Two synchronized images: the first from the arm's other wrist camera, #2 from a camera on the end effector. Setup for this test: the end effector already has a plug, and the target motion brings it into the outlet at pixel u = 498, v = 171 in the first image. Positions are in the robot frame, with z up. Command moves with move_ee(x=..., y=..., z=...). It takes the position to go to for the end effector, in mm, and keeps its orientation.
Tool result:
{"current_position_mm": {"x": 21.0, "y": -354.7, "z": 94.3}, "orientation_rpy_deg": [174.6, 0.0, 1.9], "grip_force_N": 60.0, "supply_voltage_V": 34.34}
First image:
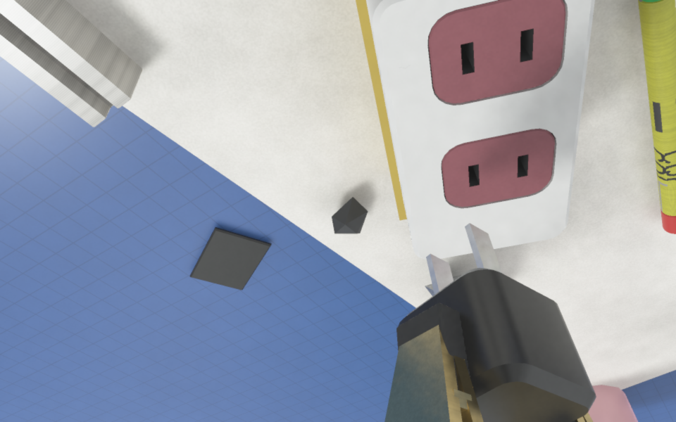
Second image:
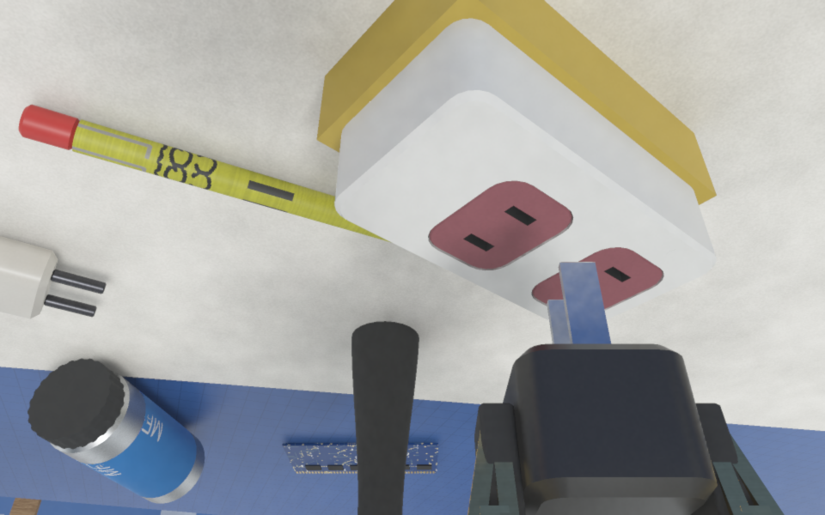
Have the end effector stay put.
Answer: move_ee(x=21.0, y=-354.7, z=94.3)
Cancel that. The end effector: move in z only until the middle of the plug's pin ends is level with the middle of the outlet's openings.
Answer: move_ee(x=21.0, y=-354.7, z=72.4)
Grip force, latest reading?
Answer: 60.0 N
